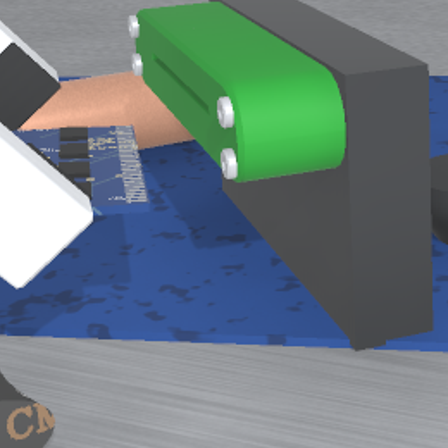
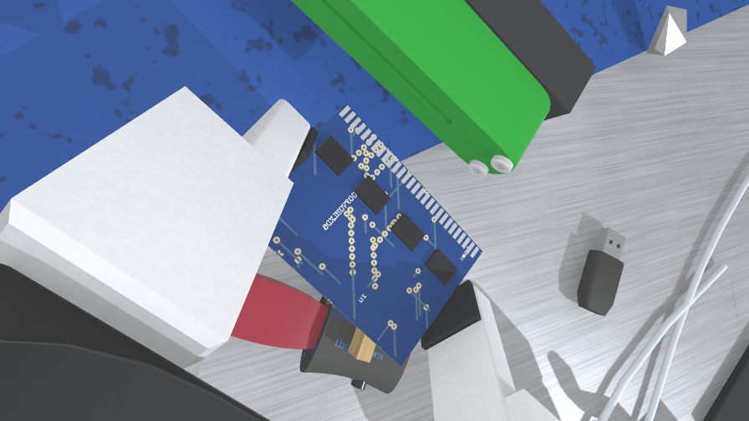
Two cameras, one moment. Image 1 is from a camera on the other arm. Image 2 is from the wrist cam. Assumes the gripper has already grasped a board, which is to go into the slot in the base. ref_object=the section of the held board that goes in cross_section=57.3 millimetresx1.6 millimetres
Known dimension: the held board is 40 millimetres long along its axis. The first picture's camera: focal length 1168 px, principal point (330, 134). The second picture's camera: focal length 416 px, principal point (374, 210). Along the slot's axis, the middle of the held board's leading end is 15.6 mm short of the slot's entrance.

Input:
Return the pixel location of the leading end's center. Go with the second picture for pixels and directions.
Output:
(417, 181)
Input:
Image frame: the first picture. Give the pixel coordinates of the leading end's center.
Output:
(140, 163)
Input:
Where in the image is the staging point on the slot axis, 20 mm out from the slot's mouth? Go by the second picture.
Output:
(322, 105)
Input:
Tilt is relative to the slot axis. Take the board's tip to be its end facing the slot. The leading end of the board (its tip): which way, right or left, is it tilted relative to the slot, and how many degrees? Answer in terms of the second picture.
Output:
Right, 7°
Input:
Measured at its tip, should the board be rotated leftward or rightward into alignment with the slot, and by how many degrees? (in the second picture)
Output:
Leftward, 7°
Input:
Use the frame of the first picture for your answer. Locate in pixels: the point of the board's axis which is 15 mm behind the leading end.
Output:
(63, 167)
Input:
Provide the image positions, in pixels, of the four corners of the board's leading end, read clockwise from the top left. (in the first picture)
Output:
(133, 126), (149, 201), (150, 210), (133, 133)
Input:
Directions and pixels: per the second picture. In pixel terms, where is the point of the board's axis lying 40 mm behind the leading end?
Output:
(322, 294)
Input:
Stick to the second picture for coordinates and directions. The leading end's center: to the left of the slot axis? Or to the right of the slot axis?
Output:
right
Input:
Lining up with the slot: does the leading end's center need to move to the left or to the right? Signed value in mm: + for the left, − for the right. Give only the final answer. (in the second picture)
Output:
+30.7
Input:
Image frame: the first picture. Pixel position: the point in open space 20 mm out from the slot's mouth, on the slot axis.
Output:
(89, 91)
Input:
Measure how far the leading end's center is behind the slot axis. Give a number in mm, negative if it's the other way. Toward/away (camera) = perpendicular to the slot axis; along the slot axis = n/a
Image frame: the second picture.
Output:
+14.8
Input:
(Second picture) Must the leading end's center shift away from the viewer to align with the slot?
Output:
no
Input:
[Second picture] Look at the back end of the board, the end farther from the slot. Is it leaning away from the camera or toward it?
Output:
Toward it
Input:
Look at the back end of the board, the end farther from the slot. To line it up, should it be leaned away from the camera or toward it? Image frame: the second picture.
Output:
Away
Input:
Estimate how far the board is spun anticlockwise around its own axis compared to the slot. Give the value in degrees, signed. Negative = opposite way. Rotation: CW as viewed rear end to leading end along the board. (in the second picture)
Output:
+1
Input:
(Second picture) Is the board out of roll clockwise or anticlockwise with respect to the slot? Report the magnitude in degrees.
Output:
anticlockwise, 1°
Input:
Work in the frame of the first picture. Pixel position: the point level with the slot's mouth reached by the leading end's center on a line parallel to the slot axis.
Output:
(216, 152)
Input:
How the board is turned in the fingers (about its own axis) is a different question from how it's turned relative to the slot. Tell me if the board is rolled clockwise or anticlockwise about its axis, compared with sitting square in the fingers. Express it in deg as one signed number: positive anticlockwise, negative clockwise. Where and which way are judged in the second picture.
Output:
+7
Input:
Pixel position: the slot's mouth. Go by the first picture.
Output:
(177, 80)
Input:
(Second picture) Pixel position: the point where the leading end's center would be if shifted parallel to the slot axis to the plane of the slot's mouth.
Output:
(446, 138)
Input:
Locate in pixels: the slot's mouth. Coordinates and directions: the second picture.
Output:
(369, 45)
